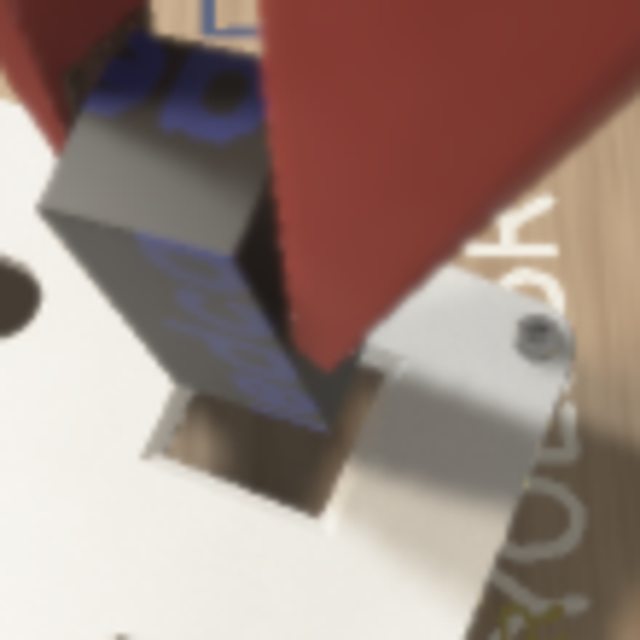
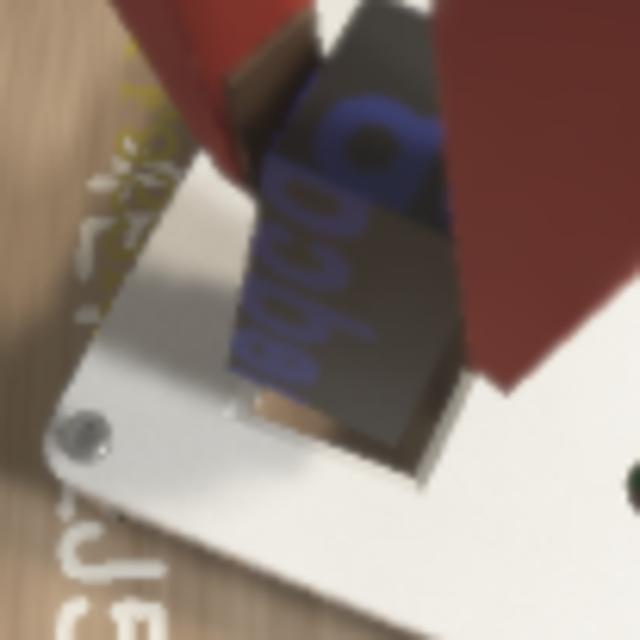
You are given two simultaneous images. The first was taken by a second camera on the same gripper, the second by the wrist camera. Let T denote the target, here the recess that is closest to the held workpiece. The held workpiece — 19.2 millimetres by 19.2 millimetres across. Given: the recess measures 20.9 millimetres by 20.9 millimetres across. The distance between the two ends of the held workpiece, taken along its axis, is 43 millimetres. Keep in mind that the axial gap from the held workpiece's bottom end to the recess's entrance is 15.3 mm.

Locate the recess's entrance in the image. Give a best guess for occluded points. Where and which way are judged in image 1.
[274, 408]

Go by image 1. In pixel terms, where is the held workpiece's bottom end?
[283, 331]

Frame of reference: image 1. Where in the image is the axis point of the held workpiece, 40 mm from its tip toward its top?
[184, 153]

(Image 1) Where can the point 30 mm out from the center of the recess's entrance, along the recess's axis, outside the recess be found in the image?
[271, 304]

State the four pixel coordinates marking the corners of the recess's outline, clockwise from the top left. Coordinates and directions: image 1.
[231, 304], [387, 365], [321, 517], [160, 451]

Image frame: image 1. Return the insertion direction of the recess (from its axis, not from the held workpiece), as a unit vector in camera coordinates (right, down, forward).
[-0.10, 0.24, 0.97]

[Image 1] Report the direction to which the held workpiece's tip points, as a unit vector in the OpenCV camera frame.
[0.11, 0.23, 0.97]

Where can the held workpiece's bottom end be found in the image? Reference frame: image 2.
[347, 333]

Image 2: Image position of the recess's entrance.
[367, 362]

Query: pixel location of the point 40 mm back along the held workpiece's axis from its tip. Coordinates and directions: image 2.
[419, 133]

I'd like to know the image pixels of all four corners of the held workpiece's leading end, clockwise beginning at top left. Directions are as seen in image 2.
[303, 224], [464, 299], [394, 448], [225, 371]

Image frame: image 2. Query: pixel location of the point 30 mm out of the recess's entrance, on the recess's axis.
[350, 238]

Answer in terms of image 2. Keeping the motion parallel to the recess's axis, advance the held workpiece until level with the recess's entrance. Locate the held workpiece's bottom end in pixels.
[356, 389]

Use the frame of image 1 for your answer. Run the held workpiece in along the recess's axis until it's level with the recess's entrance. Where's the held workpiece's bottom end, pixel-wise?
[283, 381]

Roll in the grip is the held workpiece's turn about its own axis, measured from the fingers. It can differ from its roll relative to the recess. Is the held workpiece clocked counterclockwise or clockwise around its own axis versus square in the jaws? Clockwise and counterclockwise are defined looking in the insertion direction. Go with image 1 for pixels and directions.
counterclockwise

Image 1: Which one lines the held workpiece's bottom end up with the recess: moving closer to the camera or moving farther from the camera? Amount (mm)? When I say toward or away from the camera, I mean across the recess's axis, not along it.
closer, 3.4 mm

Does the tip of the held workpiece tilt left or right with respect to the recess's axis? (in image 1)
right

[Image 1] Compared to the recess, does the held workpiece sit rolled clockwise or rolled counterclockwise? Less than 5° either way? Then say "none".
none
